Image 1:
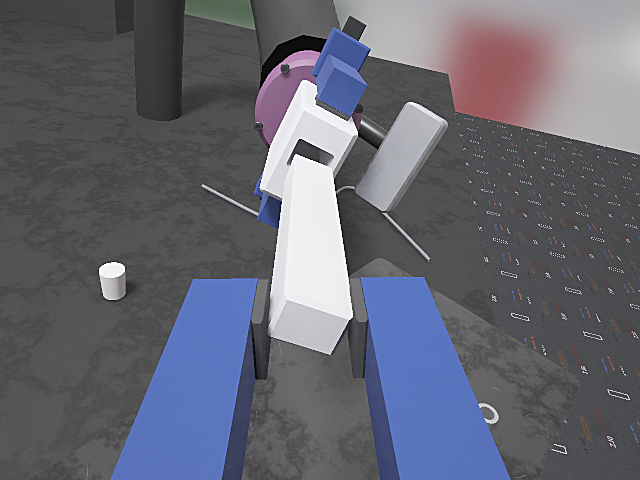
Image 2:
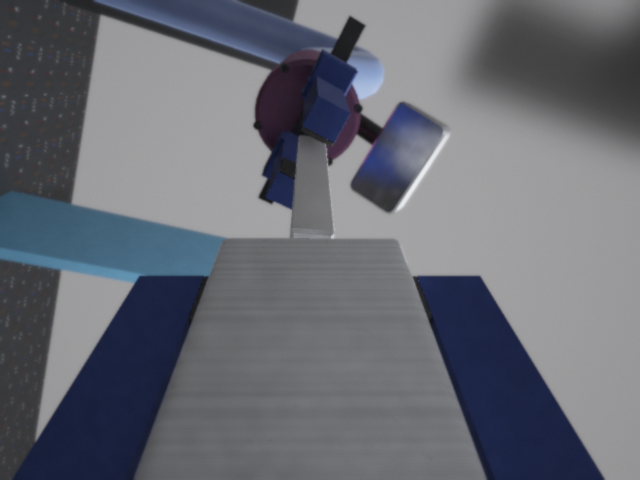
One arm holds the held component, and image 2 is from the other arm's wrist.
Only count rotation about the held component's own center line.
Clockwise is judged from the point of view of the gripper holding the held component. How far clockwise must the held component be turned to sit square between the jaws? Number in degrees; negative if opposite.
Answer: -22
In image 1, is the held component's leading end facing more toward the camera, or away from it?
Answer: Away
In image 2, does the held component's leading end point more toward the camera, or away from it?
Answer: Toward
